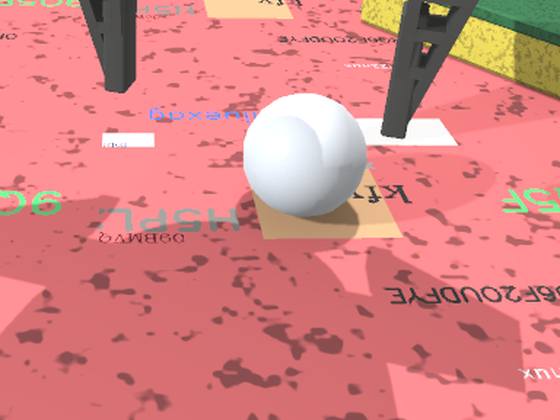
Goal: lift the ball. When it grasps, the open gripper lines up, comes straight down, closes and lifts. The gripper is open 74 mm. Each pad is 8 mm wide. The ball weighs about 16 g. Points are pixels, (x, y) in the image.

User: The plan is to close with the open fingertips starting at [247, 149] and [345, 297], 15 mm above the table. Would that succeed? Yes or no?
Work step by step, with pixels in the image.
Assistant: Way in: a finger hits the ball at [266, 109].
Answer: No
